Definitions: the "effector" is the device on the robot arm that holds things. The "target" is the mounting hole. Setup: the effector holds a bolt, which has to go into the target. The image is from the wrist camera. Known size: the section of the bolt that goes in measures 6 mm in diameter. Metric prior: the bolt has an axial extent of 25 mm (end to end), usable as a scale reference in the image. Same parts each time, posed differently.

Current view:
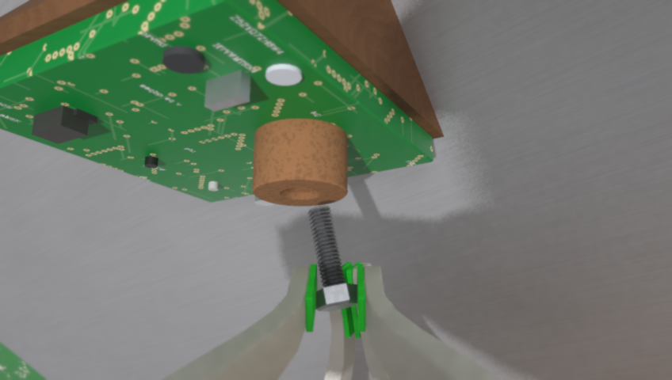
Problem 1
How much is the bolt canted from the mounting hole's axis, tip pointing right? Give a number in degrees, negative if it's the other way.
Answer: -11
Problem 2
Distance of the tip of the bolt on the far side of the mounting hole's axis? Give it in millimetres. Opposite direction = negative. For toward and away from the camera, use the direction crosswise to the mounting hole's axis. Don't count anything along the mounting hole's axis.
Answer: +1.3
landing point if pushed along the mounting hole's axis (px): [318, 195]

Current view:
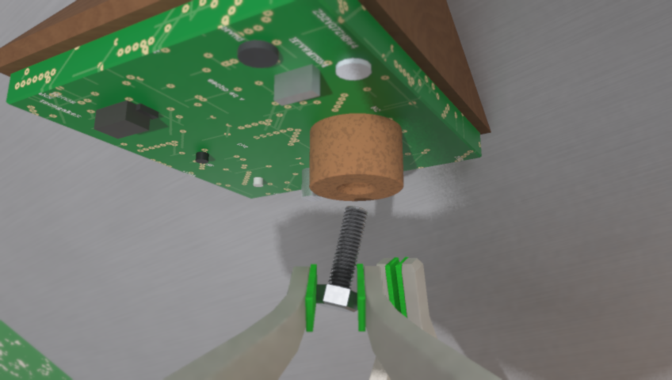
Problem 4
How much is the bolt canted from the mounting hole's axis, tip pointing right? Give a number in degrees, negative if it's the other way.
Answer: +13
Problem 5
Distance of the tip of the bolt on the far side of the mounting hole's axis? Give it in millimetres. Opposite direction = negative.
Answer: +0.3
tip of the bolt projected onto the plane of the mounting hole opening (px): [356, 189]

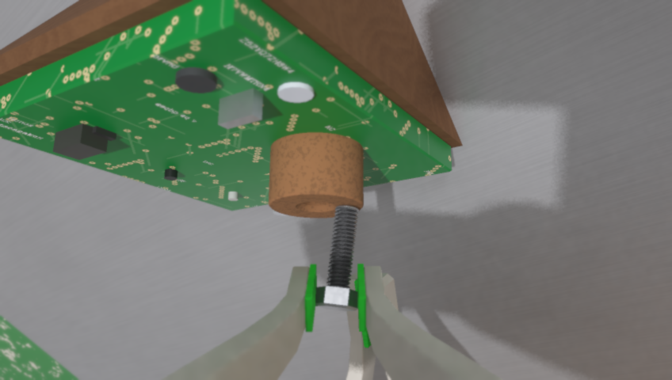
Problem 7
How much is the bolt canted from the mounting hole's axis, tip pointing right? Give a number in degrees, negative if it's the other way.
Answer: +6
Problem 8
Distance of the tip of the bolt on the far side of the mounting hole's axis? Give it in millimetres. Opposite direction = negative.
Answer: -0.6
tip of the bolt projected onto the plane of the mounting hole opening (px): [347, 206]

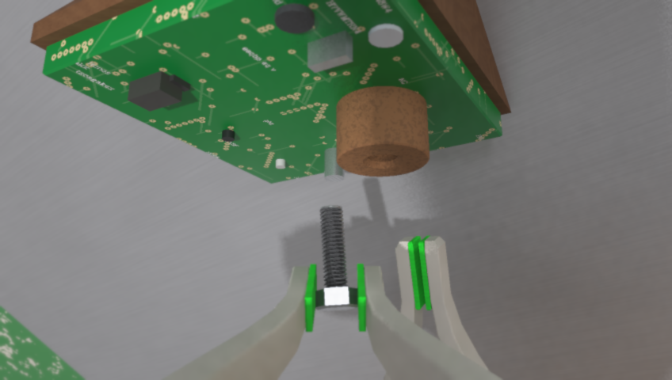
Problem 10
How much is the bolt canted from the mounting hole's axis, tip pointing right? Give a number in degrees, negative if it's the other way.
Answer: -3
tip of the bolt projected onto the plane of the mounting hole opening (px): [331, 161]

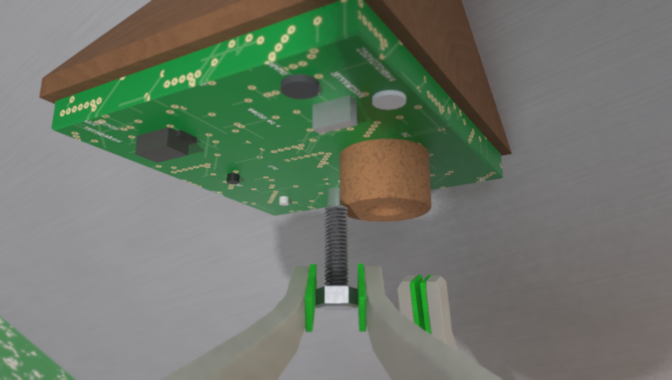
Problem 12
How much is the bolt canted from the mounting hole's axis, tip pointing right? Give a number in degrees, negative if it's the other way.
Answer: 0
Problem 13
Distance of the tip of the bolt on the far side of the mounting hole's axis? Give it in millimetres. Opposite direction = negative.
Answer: -6.8
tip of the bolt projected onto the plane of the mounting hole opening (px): [336, 203]
